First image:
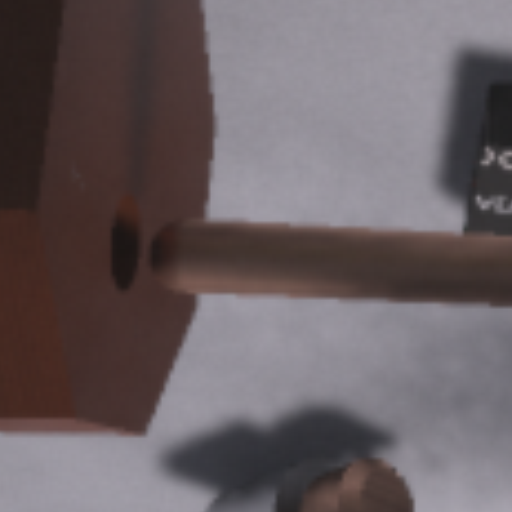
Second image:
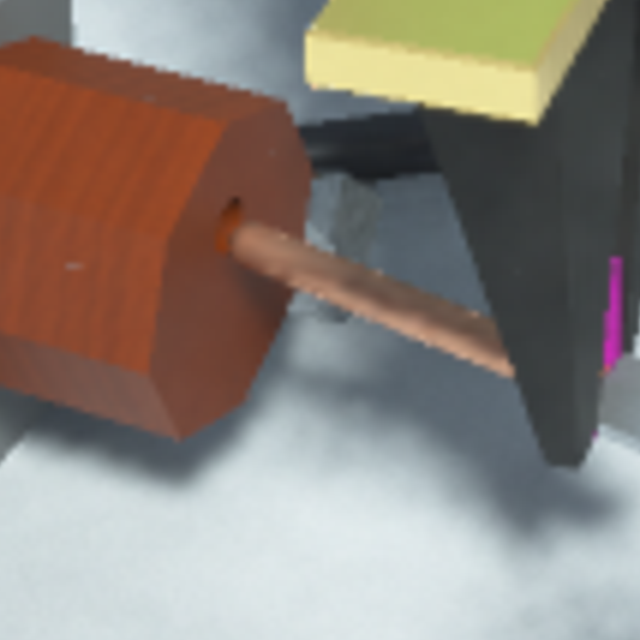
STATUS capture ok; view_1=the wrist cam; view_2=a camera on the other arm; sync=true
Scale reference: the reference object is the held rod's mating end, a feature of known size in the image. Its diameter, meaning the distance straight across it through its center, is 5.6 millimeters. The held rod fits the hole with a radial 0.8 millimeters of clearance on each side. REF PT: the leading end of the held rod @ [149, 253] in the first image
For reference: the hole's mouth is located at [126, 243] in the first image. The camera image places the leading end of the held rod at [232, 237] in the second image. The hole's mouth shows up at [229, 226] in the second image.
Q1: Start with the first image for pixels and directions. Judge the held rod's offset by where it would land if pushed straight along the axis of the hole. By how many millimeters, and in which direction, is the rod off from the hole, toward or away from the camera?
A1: 1 mm away from the camera
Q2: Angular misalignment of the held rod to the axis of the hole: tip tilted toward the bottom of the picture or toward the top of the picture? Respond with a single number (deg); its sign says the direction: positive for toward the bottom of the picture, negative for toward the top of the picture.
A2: -1
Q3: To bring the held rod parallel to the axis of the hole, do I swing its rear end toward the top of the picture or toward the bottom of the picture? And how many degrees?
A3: 1 degree up
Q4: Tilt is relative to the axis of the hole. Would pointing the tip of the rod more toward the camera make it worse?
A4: Yes
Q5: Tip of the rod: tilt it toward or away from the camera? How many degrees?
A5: Away, 7°
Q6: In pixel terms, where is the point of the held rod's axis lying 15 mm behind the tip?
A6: [354, 263]
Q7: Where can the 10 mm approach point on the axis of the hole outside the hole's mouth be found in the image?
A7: [263, 247]
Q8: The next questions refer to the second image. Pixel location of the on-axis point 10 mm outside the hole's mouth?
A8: [302, 246]
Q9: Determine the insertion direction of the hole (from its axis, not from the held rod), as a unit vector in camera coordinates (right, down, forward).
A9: [-0.92, -0.22, 0.32]
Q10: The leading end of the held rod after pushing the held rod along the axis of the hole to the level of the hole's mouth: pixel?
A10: [223, 234]
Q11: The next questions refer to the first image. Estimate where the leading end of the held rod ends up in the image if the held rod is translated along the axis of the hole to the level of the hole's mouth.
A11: [131, 252]
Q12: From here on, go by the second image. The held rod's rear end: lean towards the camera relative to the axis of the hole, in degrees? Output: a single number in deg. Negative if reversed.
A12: 3
